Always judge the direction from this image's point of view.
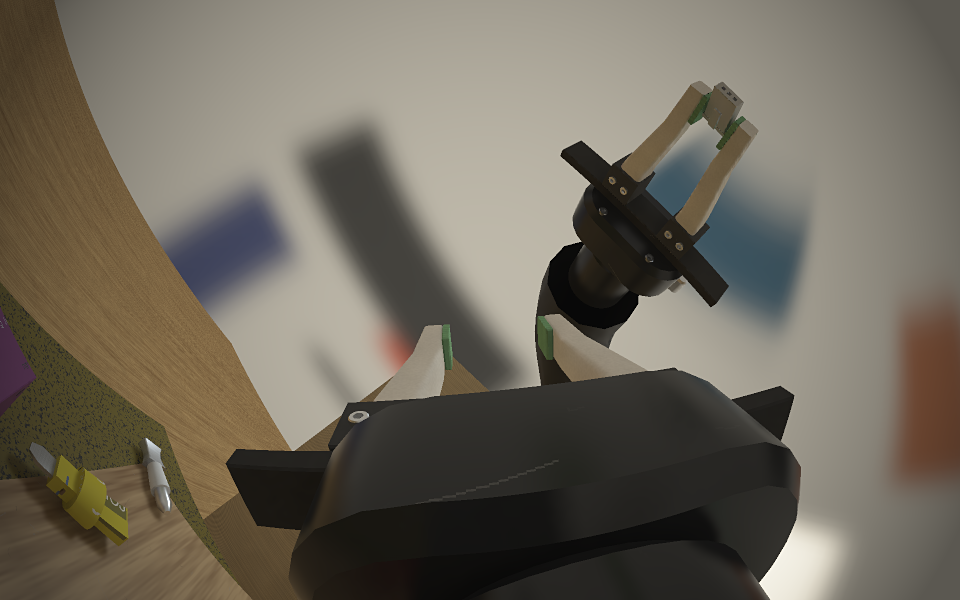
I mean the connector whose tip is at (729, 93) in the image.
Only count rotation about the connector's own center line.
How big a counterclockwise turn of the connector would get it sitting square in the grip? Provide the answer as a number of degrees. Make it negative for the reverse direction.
9
